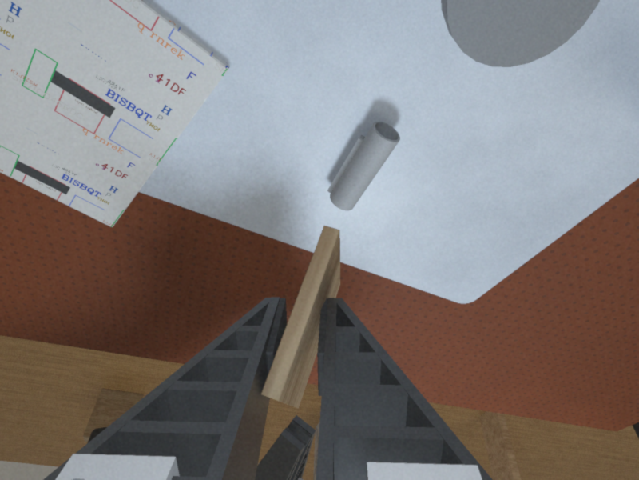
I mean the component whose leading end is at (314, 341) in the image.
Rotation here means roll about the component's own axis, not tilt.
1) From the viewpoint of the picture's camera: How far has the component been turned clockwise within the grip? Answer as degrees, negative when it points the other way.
18
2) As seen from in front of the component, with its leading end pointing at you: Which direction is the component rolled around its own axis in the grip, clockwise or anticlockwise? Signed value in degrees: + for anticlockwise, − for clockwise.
18
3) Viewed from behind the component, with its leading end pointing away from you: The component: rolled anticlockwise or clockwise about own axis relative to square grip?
Clockwise
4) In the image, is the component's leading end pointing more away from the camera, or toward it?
Away
